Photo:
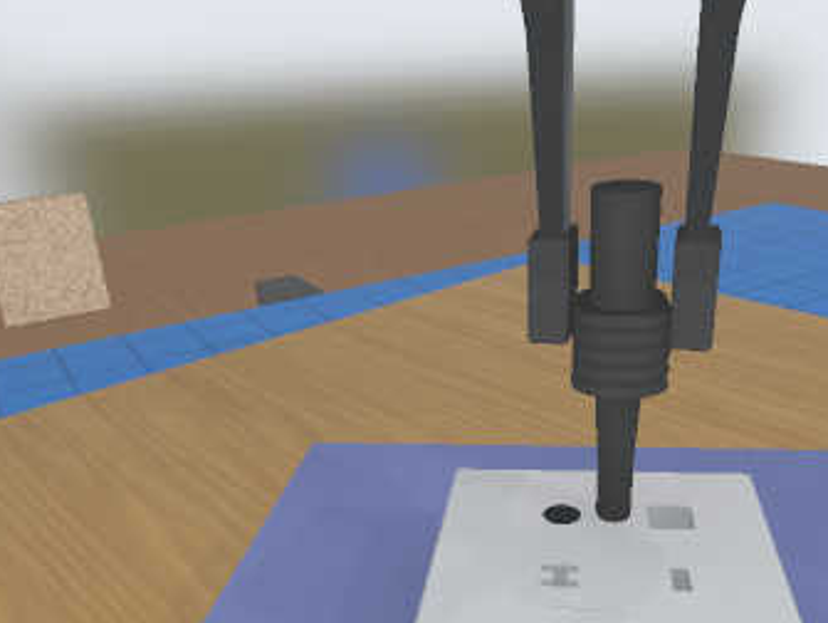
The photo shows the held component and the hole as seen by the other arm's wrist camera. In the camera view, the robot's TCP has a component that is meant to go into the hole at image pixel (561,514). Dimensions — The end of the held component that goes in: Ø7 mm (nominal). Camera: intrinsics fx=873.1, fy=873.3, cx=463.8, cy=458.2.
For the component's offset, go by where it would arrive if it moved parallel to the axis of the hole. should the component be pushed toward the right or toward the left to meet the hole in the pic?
toward the left

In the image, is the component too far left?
No

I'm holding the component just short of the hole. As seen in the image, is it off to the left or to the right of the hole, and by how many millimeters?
To the right, 10.5 mm
